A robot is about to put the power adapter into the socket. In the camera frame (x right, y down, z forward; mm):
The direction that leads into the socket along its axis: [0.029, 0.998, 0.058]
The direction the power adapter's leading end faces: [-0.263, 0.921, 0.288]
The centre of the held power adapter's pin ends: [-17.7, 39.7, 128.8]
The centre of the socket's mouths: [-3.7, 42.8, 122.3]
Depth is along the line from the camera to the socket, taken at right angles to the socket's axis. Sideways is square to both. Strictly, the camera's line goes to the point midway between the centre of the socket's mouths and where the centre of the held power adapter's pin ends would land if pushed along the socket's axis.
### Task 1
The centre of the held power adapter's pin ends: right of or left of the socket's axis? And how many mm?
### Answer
Left, 13.2 mm
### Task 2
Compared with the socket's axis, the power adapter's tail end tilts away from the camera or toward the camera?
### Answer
Toward
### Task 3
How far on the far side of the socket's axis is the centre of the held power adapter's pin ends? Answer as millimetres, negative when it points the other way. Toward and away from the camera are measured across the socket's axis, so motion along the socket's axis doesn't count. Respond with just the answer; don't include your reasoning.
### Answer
8.0
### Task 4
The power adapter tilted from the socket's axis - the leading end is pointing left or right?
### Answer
Left
